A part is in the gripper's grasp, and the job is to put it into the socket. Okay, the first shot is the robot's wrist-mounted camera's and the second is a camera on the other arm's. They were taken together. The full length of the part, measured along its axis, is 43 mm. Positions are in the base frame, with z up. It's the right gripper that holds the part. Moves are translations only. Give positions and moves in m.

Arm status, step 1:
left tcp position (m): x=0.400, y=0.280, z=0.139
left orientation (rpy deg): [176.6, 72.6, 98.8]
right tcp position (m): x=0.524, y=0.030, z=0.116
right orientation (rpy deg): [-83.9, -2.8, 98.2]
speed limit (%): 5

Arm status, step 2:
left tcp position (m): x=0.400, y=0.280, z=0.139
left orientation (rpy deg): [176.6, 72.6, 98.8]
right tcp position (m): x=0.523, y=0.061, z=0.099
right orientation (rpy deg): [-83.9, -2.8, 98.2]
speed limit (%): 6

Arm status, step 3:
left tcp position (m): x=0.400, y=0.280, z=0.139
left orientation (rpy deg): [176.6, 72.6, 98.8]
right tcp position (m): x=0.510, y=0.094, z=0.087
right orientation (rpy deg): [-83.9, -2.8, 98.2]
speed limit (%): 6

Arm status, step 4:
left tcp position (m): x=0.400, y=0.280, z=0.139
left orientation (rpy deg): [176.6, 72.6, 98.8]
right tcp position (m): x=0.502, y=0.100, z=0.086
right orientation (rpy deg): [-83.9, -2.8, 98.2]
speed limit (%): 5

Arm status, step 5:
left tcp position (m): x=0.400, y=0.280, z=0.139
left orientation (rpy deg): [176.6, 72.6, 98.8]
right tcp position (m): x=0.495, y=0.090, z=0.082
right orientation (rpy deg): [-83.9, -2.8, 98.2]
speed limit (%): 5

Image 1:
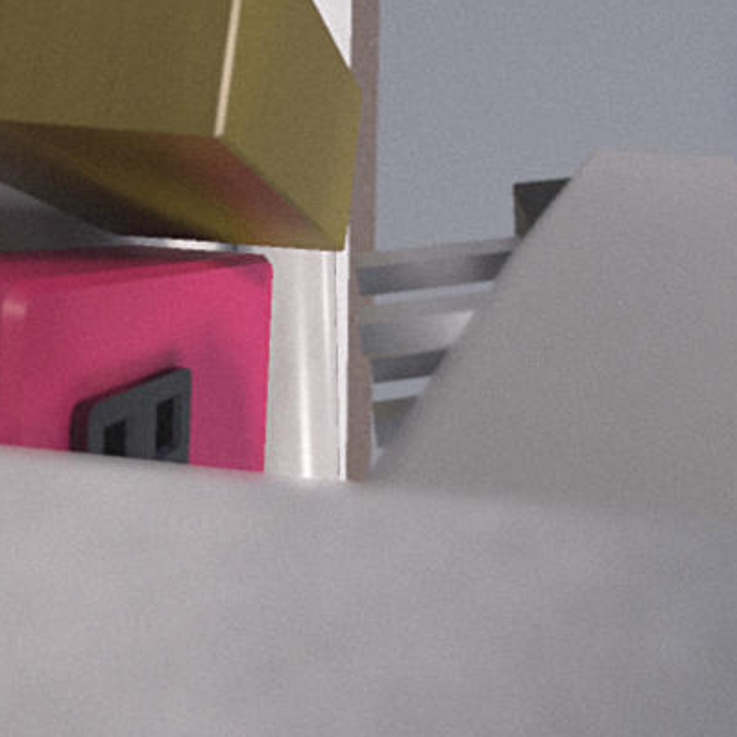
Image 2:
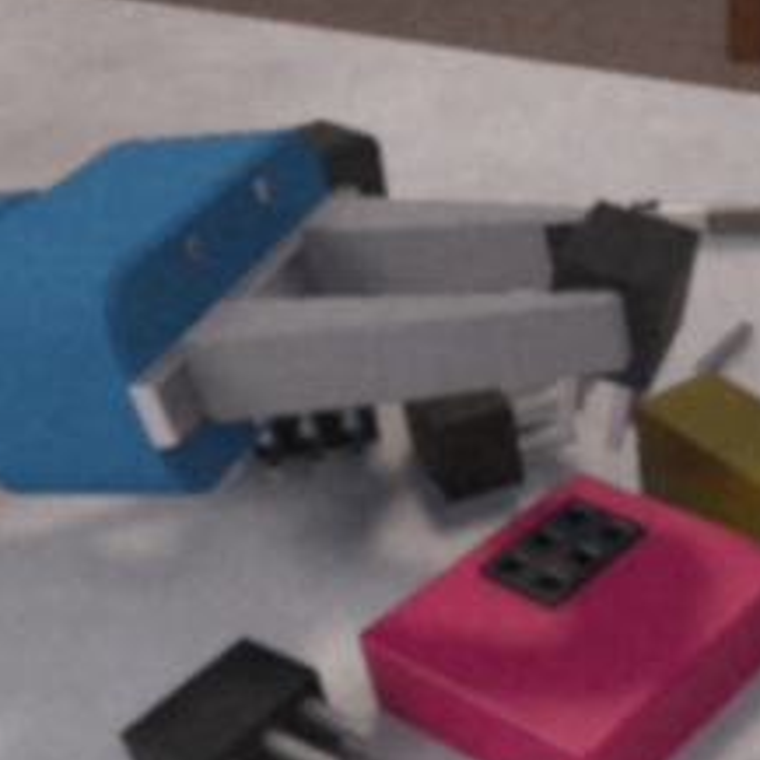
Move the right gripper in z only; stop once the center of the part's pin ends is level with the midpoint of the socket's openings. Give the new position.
x=0.495, y=0.090, z=0.056
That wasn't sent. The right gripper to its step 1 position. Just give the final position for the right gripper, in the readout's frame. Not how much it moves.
x=0.524, y=0.030, z=0.116
